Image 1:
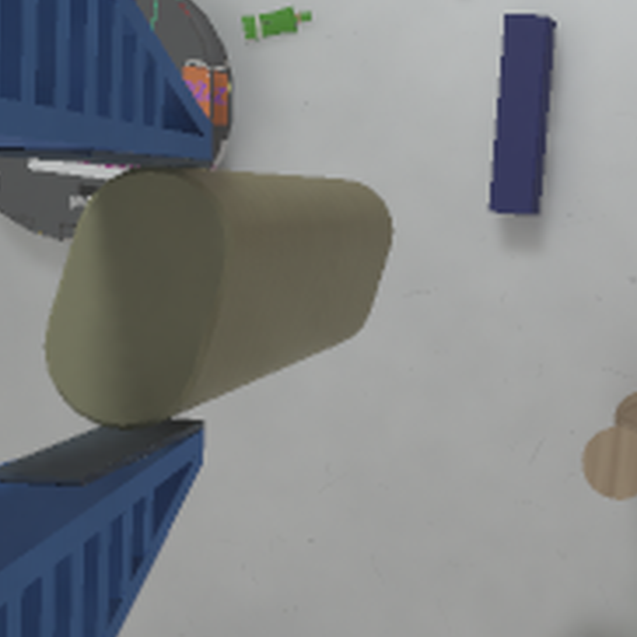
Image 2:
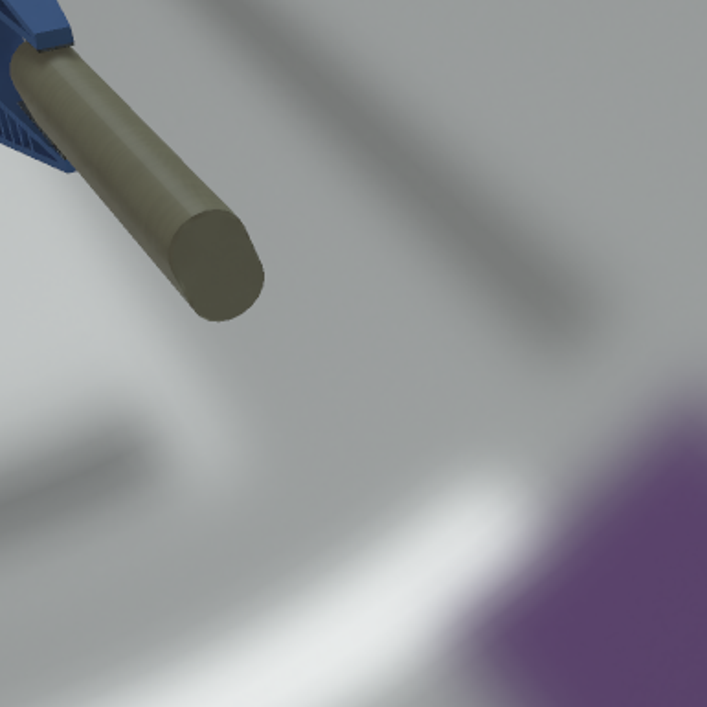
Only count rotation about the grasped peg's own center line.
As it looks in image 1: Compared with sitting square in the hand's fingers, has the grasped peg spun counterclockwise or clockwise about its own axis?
Clockwise
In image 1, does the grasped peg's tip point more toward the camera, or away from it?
Away
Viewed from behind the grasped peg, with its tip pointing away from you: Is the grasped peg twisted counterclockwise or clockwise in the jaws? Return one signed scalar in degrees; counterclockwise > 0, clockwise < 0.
-16
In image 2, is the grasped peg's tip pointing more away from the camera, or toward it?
Toward
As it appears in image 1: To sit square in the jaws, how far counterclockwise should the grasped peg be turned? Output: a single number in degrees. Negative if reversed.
16
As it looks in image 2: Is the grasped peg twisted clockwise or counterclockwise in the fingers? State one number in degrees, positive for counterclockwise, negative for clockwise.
16
